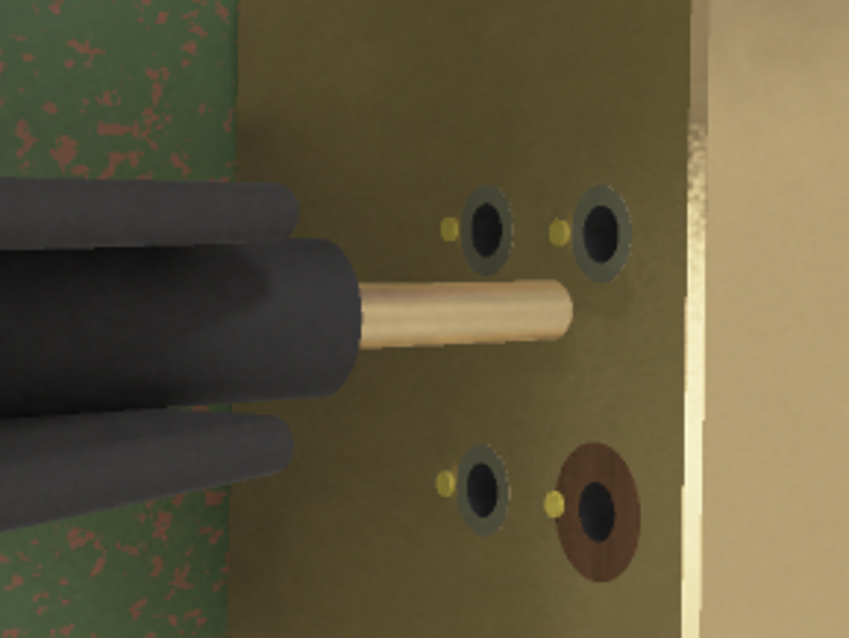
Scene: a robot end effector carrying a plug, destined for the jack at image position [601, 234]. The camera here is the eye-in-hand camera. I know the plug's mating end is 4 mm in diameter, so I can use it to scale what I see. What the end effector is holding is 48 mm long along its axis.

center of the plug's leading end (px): (560, 309)
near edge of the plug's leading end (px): (572, 309)
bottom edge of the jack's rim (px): (601, 263)
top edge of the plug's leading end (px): (560, 289)
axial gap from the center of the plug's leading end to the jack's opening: 9.1 mm
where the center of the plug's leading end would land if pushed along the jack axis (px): (665, 305)
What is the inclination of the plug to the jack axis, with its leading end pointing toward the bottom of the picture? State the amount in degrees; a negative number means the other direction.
0
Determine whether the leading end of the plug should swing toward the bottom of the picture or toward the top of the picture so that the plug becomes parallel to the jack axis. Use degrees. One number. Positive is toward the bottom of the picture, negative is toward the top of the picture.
0
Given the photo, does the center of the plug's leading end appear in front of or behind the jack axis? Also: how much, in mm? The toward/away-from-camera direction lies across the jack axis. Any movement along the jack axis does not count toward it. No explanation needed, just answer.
7.4 mm in front
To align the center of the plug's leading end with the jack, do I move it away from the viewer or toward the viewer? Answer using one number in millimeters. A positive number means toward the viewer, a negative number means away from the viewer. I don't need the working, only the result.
-7.4
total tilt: 1 deg
